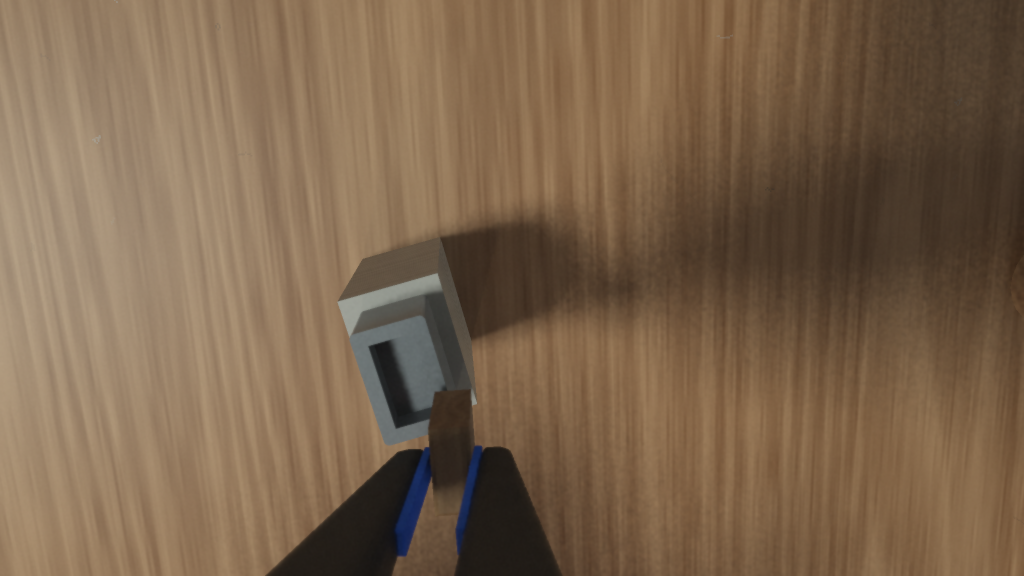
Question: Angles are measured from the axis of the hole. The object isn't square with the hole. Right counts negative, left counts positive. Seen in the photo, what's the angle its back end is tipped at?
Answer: 2.4°

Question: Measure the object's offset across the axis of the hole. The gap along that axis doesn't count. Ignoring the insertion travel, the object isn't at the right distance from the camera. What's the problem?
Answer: It's too far from the camera.

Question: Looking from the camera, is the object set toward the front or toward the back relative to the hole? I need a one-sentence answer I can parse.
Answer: It is set toward the back.

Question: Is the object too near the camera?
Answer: No

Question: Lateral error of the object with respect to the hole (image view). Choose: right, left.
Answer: Right

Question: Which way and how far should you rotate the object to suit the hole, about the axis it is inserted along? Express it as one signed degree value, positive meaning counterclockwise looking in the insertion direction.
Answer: +12.2°
